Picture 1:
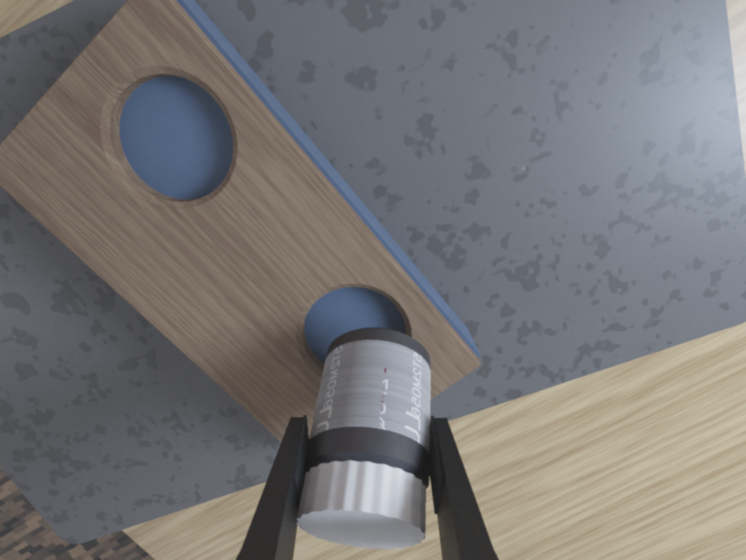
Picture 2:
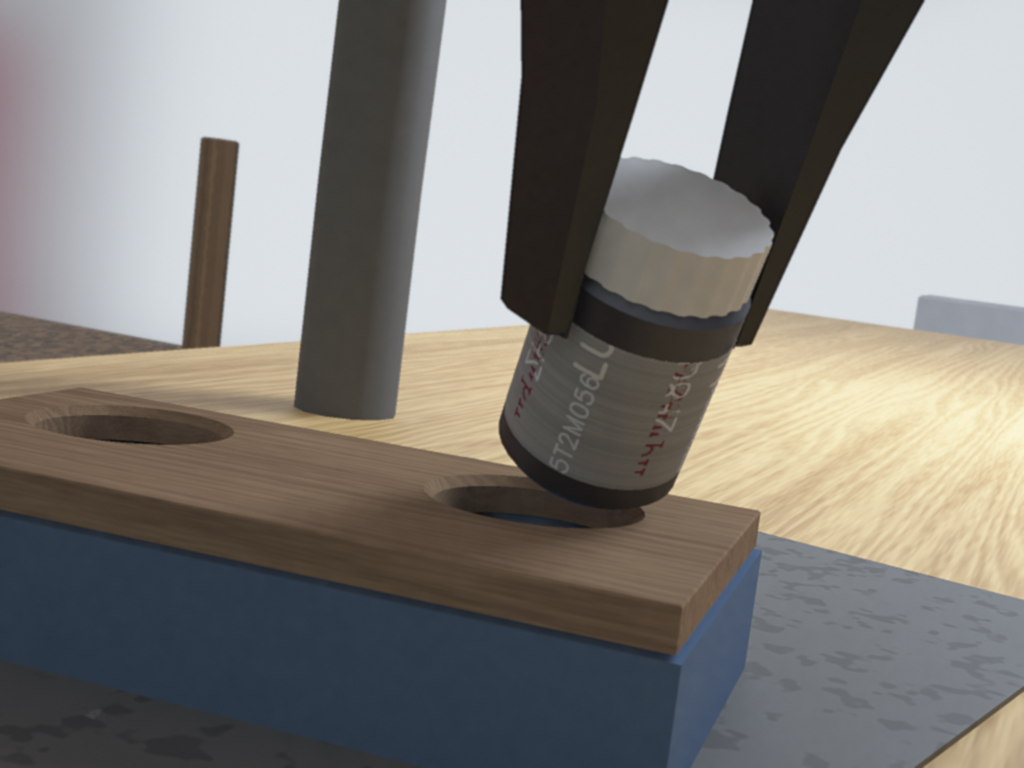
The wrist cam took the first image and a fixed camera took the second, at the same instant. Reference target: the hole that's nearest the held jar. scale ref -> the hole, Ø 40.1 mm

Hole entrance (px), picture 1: (354, 338)
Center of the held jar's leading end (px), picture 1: (378, 355)
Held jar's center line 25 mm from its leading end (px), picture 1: (372, 420)
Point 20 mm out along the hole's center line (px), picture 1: (351, 364)
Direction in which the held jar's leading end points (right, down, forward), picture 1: [0.10, -0.72, 0.69]
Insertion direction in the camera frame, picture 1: [-0.01, -0.33, 0.94]
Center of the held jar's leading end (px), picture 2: (585, 454)
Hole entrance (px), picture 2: (534, 499)
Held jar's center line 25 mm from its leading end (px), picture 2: (623, 352)
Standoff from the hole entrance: 0.97 cm
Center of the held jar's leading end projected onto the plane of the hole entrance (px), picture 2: (579, 501)
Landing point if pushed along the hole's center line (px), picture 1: (378, 343)

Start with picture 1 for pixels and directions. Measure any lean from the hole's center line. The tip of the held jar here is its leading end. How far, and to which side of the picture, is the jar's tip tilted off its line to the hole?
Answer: 5° to the right

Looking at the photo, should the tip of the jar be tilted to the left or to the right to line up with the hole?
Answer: To the left.

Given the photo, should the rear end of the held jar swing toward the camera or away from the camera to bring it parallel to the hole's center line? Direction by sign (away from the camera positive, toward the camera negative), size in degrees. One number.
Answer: -27

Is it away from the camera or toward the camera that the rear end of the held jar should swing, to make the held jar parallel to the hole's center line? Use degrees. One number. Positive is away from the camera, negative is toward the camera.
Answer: -27

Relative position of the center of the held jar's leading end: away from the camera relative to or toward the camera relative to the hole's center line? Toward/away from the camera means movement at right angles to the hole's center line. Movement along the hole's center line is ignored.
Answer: Away

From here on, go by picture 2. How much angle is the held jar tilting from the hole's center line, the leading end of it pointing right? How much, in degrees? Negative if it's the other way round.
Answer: -10
